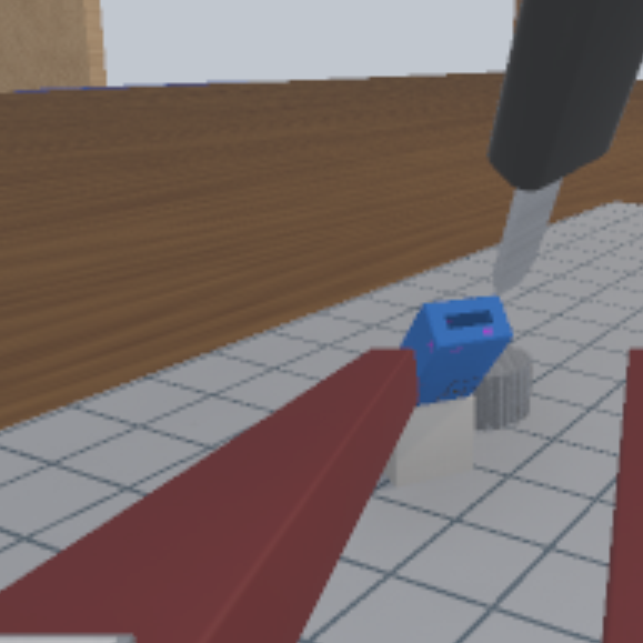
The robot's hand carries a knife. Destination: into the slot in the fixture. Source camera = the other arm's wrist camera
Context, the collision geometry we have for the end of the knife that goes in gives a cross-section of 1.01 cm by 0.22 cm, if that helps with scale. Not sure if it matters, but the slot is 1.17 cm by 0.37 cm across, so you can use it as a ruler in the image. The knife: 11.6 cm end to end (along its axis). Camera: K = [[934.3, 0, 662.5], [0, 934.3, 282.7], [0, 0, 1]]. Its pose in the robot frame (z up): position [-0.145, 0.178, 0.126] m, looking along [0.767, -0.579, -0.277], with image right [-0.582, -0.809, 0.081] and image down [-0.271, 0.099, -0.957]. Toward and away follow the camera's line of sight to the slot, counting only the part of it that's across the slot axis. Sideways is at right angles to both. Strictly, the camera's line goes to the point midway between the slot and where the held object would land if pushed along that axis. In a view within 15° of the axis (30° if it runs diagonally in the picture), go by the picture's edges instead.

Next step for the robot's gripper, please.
Swing the knife's tail end 9° right and 4° farther from the camera, pivoting on its tip. Turn it 21° clockwise, as seen from its tail end. Shift the knife 3.4 mm left and 5.3 mm farther from the camera. Then push it straight in.

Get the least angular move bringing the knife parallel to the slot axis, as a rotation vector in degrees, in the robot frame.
[7, -4, 6]

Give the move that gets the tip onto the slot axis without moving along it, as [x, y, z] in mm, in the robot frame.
[4.5, -1.4, 4.2]
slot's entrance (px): (469, 319)
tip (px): (507, 288)
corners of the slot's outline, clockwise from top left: (444, 315), (489, 310), (494, 323), (448, 329)
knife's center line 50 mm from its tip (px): (554, 134)
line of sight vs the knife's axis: 34°
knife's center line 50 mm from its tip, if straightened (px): (601, 145)
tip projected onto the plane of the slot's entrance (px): (471, 342)
